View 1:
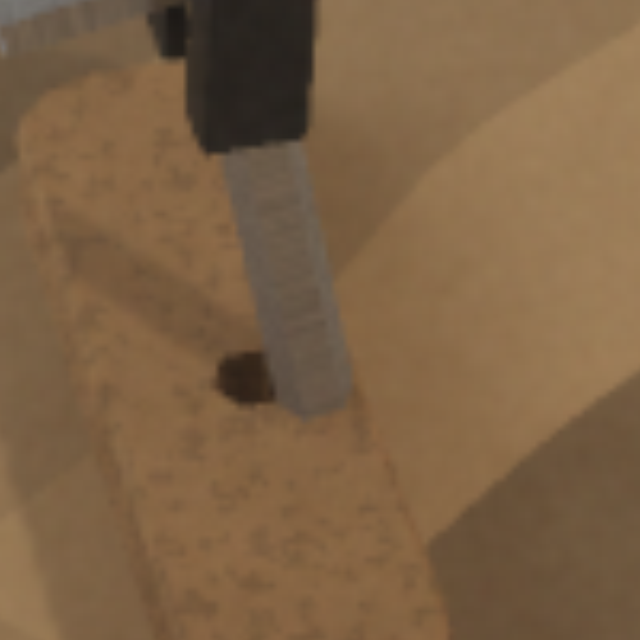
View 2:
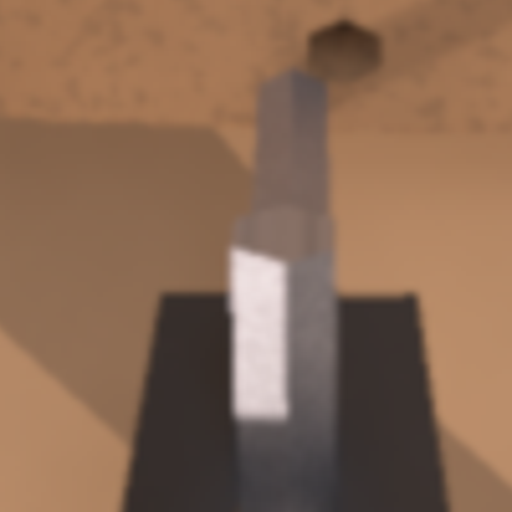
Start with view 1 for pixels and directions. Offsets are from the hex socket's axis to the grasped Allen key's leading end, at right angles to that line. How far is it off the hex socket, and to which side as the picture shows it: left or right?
6.6 mm to the right
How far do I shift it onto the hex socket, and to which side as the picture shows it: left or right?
6.6 mm to the left
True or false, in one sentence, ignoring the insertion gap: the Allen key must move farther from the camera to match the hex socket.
True, it must move farther from the camera.
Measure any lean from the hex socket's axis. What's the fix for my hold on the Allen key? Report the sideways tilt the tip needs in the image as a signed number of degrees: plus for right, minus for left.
-9°
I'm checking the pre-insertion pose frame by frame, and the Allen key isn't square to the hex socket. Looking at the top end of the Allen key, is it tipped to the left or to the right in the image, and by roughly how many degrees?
To the left, about 9°
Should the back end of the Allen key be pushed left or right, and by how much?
Right, 9°
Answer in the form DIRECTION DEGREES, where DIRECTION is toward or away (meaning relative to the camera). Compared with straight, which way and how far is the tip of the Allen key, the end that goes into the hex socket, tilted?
away 2
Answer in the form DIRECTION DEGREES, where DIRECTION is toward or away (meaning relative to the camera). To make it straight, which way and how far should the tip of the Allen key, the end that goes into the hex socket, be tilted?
toward 2
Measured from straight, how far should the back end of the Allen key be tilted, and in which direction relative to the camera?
2°, away from the camera
